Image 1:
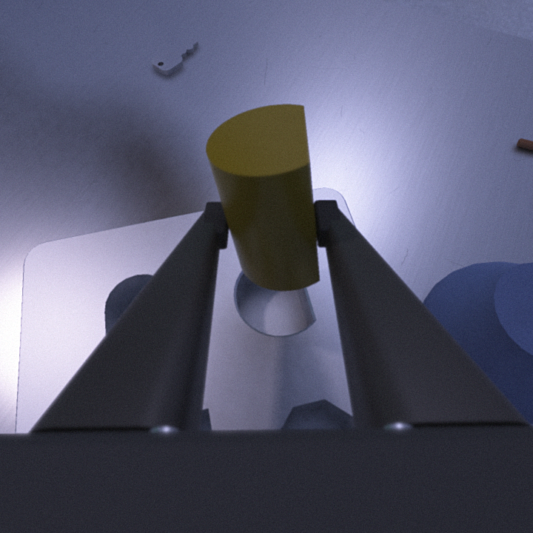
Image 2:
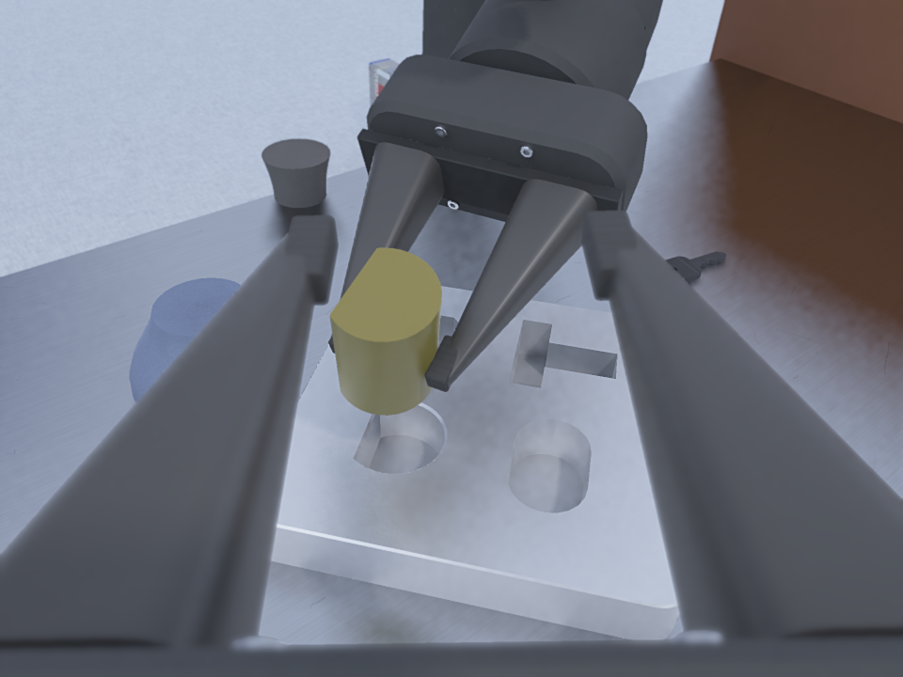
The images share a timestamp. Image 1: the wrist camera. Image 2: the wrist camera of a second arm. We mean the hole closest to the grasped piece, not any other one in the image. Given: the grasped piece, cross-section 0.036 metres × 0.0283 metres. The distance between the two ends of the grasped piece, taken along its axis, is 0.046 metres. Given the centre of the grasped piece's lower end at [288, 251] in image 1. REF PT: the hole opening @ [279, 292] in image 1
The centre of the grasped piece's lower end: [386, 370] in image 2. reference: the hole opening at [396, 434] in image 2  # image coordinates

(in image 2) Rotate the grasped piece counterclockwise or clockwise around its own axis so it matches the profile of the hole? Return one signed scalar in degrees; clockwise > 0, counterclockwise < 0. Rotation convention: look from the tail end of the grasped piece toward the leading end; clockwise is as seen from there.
-12

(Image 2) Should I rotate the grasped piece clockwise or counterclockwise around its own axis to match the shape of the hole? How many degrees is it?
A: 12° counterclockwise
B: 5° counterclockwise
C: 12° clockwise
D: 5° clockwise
A

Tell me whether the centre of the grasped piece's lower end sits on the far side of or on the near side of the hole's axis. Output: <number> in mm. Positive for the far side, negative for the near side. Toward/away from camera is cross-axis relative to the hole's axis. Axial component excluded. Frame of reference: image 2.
-0.3

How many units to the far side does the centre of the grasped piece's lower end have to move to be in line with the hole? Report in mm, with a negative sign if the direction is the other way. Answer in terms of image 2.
0.3

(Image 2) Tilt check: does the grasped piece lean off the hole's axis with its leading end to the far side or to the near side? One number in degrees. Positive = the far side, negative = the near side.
17

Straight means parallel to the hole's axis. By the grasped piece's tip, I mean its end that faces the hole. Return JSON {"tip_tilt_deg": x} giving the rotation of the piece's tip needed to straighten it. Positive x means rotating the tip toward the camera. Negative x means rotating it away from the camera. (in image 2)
{"tip_tilt_deg": 17}
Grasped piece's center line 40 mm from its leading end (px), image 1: [272, 156]
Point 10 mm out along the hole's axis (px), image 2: [395, 415]
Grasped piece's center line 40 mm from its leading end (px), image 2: [383, 304]
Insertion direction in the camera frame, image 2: [-0.04, 0.77, 0.64]
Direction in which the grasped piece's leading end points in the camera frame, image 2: [-0.05, 0.55, 0.83]
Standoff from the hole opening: 33.5 mm
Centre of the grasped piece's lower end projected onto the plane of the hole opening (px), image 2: [387, 434]
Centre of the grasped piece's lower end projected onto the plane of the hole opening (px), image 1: [285, 288]

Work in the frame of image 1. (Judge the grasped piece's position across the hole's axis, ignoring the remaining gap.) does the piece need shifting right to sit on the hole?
no

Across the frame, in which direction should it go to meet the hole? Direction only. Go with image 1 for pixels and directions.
left

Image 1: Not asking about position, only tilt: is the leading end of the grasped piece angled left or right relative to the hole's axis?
Right

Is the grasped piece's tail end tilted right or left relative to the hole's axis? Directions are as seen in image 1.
Left
